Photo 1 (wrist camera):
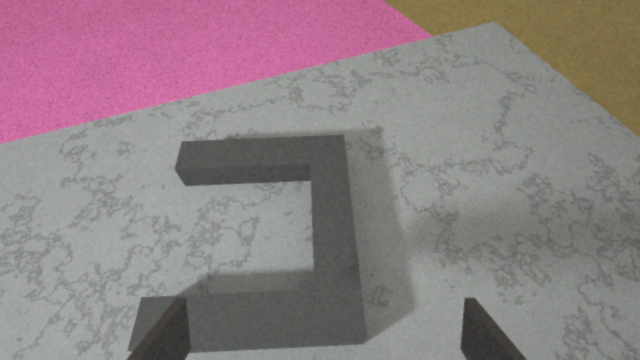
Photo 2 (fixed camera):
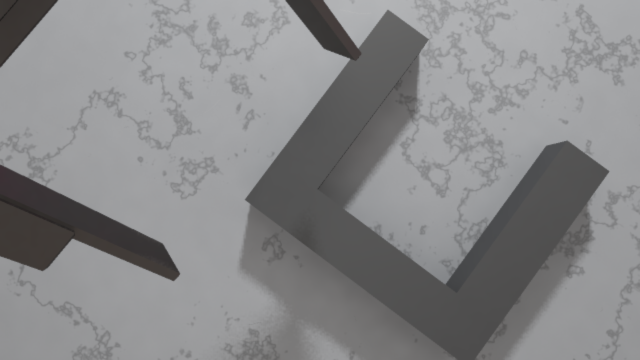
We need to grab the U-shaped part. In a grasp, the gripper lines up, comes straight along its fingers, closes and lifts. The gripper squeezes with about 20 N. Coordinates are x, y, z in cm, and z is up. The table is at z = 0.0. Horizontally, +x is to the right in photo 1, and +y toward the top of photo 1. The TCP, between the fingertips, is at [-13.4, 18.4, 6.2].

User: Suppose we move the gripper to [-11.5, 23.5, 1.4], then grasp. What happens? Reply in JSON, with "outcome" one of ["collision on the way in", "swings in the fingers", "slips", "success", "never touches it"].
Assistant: {"outcome": "success"}

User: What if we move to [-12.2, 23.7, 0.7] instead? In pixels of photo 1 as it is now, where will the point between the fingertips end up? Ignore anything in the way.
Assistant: [346, 240]

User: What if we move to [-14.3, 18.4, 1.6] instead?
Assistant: [305, 341]

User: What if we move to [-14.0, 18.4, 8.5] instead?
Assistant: [303, 306]

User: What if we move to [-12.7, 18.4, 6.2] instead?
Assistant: [348, 322]

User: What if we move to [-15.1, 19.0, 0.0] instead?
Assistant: [292, 332]

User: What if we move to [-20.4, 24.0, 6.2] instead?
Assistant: [165, 185]
